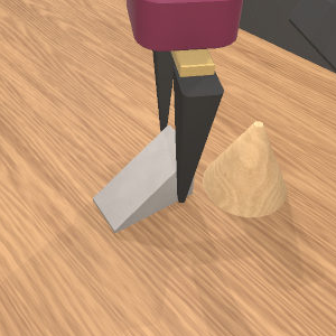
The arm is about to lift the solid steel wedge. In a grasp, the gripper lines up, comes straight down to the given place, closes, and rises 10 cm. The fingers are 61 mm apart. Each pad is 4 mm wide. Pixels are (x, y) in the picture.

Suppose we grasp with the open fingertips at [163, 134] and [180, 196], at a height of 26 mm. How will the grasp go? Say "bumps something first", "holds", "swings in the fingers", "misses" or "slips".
holds
